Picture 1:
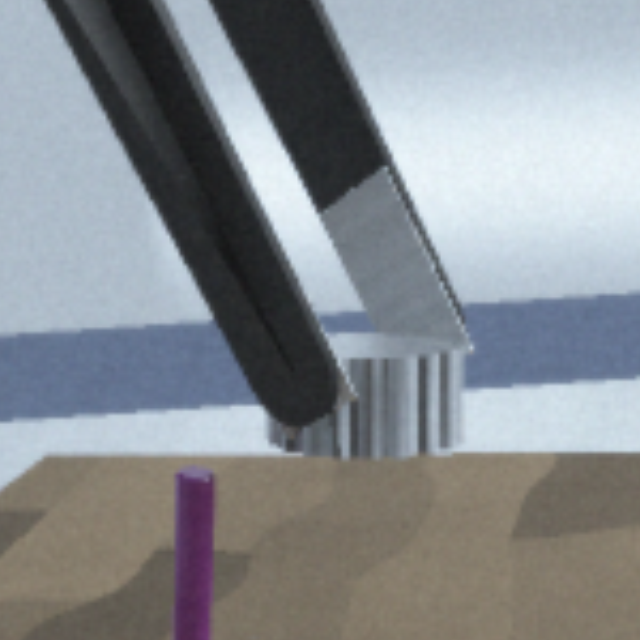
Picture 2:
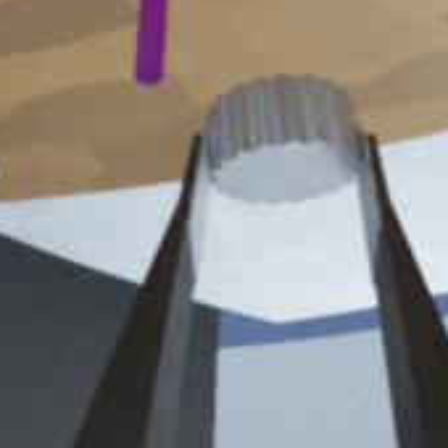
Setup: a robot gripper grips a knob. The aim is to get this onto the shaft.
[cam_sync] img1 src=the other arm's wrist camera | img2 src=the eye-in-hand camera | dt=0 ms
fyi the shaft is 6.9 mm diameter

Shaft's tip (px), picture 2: [149, 80]
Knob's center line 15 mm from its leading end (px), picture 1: [364, 356]
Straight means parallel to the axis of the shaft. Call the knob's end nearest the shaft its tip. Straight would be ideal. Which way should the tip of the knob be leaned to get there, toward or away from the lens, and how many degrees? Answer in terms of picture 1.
Away from the lens, 8°
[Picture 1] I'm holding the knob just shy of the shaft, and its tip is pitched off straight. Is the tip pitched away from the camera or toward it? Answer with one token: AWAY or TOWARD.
TOWARD
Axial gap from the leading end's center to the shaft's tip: 3.1 mm
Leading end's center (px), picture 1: [365, 440]
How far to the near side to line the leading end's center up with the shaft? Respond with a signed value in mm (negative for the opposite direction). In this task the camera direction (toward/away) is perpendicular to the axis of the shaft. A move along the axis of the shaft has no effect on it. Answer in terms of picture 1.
13.8
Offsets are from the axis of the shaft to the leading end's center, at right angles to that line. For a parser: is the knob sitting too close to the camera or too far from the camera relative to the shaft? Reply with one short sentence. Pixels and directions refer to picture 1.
It is too far from the camera.
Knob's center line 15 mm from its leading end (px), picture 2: [286, 168]
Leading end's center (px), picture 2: [279, 113]
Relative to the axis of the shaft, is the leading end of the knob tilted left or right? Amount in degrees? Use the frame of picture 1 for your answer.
Right, 4°
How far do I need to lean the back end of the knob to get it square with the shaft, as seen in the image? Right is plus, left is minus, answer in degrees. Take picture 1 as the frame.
4°
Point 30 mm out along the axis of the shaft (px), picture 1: [199, 298]
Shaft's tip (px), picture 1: [195, 471]
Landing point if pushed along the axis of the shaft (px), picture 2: [279, 101]
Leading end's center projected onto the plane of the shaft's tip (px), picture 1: [364, 456]
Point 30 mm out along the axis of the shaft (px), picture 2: [143, 209]
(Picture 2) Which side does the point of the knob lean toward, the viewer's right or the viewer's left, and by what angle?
The viewer's left, 3°
